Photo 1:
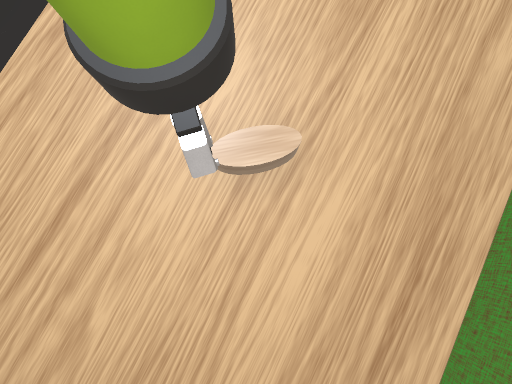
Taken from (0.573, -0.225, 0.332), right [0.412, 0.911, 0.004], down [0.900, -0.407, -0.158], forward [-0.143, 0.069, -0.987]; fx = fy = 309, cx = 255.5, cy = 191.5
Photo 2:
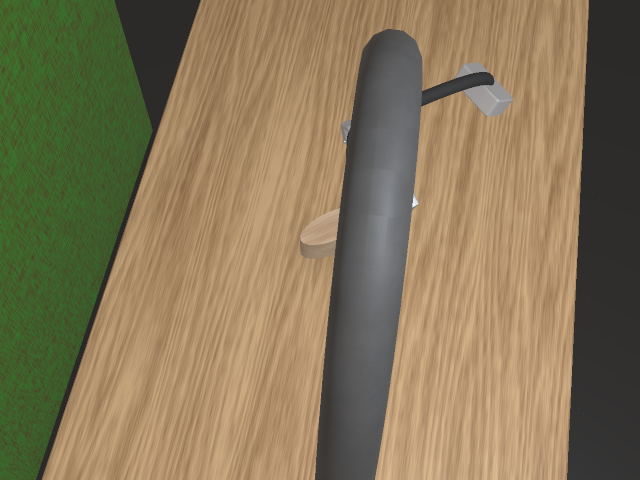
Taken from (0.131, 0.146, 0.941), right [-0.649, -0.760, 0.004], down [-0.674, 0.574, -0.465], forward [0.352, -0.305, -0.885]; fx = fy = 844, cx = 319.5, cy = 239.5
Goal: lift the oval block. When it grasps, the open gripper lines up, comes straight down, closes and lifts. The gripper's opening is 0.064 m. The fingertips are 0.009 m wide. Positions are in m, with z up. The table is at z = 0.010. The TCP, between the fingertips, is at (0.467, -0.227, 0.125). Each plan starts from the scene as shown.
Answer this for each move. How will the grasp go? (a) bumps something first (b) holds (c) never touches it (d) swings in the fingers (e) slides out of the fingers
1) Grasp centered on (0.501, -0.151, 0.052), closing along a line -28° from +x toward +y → c
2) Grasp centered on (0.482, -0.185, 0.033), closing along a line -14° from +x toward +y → b
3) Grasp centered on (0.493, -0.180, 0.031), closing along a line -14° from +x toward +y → b
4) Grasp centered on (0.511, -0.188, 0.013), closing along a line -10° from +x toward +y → a
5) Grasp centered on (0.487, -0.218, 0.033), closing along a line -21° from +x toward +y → b
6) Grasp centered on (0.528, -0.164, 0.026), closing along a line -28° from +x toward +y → a
